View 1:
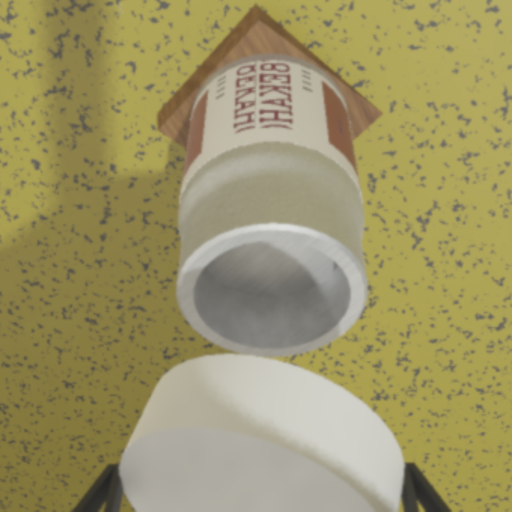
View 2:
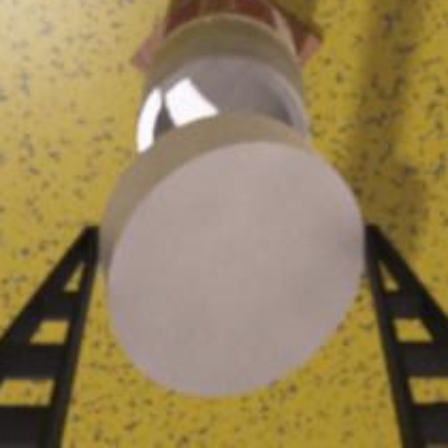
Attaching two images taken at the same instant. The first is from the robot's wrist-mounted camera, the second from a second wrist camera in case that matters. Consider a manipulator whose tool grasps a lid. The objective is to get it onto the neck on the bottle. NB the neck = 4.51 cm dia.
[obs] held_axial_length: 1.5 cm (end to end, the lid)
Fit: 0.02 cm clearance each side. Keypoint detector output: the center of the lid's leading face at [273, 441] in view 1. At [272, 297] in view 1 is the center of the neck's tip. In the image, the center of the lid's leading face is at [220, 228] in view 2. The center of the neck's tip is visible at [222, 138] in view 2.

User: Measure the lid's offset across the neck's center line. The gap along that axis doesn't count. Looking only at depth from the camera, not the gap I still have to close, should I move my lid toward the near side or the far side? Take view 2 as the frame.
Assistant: Toward the near side.
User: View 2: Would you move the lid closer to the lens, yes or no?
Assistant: Yes
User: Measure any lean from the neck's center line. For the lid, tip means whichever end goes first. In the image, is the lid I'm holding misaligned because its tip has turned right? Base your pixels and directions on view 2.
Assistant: No
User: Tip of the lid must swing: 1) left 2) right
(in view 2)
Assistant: 2
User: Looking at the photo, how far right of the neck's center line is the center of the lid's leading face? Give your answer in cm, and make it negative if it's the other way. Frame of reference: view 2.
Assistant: 0.02
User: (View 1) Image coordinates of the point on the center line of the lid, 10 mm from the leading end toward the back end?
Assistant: [258, 489]
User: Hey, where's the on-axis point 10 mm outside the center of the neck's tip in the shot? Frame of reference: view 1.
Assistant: [272, 331]
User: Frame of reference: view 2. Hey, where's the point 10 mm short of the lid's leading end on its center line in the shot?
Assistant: [234, 255]
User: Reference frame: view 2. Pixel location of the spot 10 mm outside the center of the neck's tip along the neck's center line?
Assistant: [222, 156]
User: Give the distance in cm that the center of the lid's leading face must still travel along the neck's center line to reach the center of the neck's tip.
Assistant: 3.86 cm
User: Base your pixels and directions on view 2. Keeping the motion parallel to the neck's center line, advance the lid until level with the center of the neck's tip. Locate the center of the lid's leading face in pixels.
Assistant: [223, 146]
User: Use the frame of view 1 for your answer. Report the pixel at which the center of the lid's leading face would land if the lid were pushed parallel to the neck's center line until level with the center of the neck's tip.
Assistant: [271, 291]
